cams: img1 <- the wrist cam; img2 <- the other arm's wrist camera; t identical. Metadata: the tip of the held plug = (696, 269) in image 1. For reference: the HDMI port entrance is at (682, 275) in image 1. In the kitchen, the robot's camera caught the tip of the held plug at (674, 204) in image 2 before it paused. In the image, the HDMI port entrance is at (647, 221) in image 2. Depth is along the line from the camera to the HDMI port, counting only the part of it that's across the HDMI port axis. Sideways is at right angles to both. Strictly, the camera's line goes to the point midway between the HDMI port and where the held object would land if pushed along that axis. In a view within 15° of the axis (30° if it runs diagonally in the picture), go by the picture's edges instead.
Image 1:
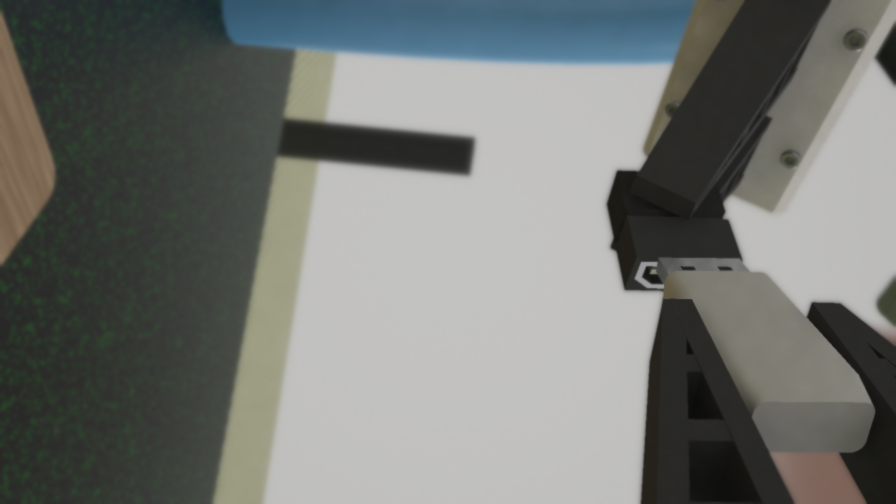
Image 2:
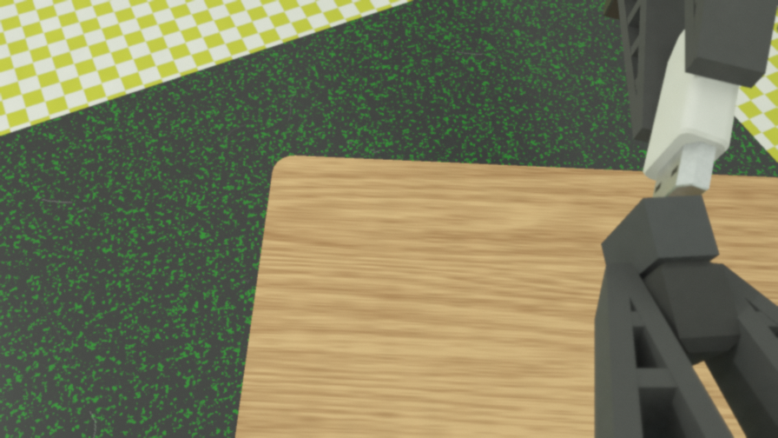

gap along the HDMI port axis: 2.8 mm
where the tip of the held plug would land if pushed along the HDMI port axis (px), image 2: (678, 219)
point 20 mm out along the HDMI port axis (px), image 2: (621, 120)
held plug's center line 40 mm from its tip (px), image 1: (798, 410)

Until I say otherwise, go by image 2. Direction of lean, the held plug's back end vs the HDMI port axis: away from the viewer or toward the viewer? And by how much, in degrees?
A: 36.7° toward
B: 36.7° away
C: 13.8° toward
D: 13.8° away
D
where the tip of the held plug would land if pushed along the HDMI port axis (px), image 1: (692, 256)
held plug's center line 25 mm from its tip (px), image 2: (696, 93)
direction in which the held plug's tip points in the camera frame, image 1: [-0.02, -0.42, 0.91]

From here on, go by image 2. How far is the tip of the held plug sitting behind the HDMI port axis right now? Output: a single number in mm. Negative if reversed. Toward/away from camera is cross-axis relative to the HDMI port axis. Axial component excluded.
+2.4

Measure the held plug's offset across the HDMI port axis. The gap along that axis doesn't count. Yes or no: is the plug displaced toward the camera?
No
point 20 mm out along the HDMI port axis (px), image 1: (708, 372)
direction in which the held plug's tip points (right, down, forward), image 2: [-0.35, 0.84, -0.42]
